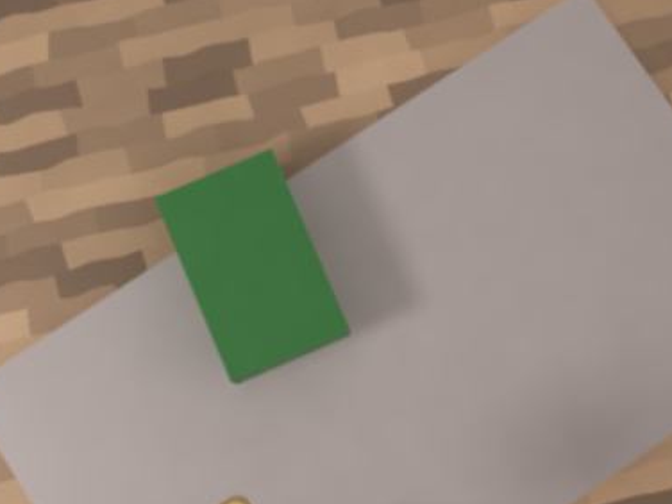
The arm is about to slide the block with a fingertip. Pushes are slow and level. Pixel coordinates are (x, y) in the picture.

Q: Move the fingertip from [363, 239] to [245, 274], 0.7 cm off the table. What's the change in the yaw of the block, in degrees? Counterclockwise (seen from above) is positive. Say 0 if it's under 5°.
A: 0
